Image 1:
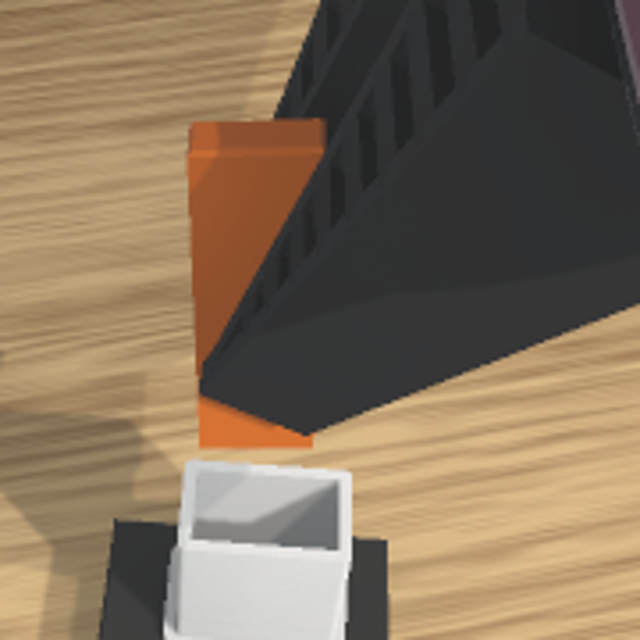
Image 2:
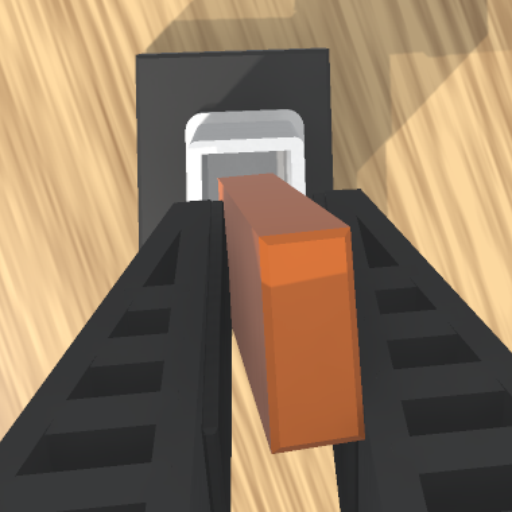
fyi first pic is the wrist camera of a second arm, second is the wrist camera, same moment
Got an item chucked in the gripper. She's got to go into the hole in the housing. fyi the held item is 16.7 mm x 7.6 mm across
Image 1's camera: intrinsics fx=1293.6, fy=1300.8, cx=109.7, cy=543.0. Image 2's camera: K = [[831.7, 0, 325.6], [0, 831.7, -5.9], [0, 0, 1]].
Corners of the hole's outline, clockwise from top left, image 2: (201, 154), (291, 150), (295, 297), (204, 303)
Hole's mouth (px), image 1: (266, 509)
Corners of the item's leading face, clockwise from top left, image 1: (206, 419), (308, 419), (308, 448), (204, 448)
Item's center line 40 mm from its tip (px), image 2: (294, 309)
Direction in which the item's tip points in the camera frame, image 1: [0.08, 0.67, 0.74]

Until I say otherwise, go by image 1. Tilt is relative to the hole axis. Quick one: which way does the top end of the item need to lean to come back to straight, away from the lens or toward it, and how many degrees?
Toward the lens, 5°
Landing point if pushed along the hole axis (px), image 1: (249, 508)
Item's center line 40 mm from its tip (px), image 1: (256, 203)
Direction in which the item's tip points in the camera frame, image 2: [-0.19, 0.12, 0.97]
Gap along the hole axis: 18.2 mm

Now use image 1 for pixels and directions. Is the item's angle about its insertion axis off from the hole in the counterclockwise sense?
Yes.

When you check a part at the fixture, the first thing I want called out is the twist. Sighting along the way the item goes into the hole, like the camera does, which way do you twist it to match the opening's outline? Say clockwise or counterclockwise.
clockwise
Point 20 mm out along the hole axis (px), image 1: (276, 426)
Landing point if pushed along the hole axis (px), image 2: (247, 208)
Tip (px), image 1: (256, 433)

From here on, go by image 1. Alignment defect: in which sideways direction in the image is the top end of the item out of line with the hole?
Left

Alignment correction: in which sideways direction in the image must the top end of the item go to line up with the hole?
Right
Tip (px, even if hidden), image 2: (248, 236)
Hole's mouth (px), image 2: (248, 226)
